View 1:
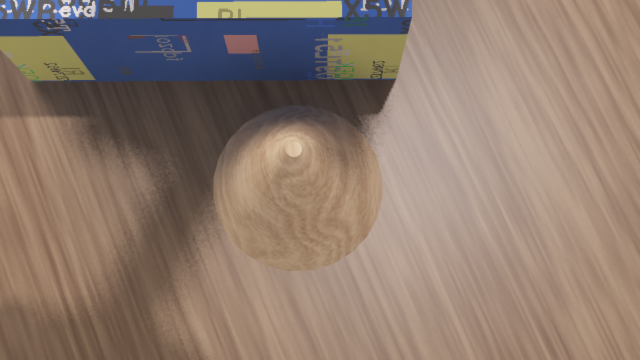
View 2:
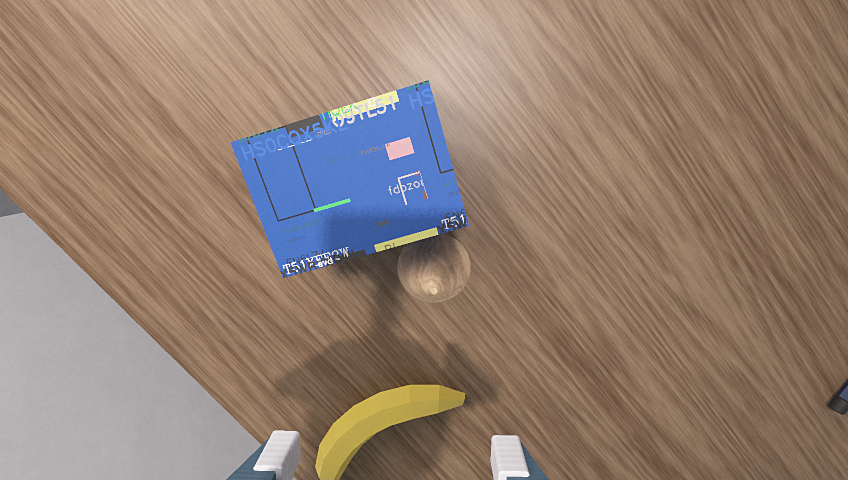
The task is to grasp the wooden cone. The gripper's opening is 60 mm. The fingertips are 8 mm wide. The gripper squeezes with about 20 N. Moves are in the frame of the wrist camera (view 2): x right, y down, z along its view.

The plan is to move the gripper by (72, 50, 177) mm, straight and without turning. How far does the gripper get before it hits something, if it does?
All the way
